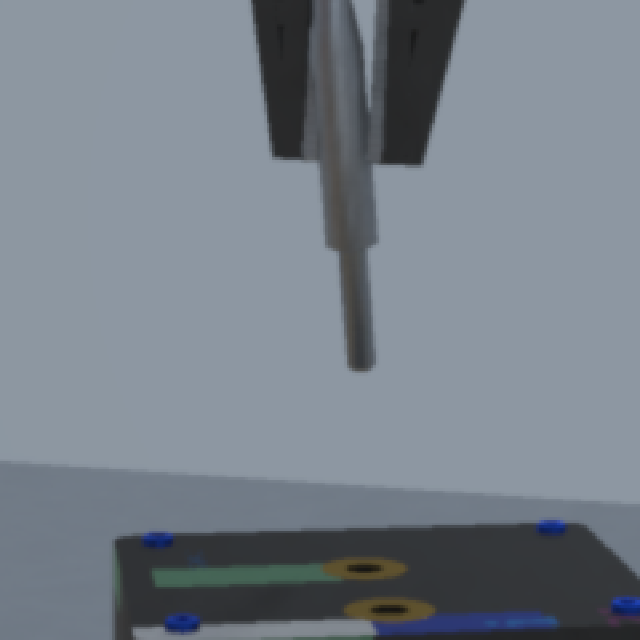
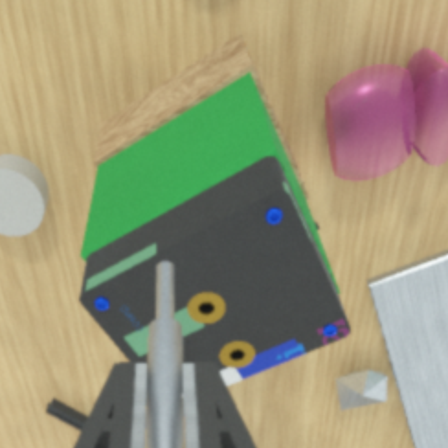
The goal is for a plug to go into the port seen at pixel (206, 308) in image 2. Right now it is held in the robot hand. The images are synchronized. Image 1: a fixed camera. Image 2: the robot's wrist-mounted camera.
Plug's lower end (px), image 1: (362, 368)
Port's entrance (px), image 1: (364, 568)
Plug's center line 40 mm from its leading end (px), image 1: (339, 82)
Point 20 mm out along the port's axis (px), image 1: (366, 410)
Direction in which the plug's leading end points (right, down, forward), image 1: [0.05, 0.95, 0.31]
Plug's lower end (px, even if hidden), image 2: (165, 266)
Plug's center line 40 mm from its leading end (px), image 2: (164, 419)
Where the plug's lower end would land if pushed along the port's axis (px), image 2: (165, 221)
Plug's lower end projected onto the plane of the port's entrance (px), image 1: (359, 517)
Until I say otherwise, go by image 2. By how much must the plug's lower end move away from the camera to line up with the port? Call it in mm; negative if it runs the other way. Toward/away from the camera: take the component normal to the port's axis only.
27.3
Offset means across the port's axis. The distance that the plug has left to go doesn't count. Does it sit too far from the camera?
No.
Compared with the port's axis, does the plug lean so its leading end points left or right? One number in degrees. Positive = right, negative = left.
1.0
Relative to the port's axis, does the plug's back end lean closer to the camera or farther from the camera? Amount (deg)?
Farther, 12.7 deg
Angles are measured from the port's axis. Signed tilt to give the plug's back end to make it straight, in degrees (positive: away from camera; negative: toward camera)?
-12.7°
